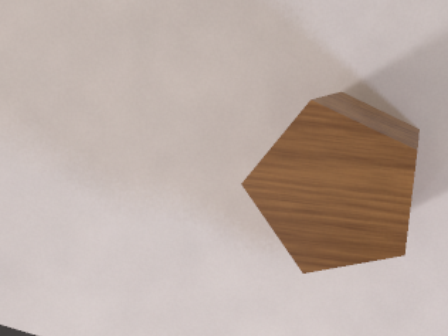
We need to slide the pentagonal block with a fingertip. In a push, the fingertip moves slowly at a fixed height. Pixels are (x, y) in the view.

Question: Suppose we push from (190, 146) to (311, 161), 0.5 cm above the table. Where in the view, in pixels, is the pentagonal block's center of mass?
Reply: (348, 177)

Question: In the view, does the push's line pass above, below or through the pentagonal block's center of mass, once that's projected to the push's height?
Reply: Through it

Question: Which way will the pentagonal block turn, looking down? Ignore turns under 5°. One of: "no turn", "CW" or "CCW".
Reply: no turn
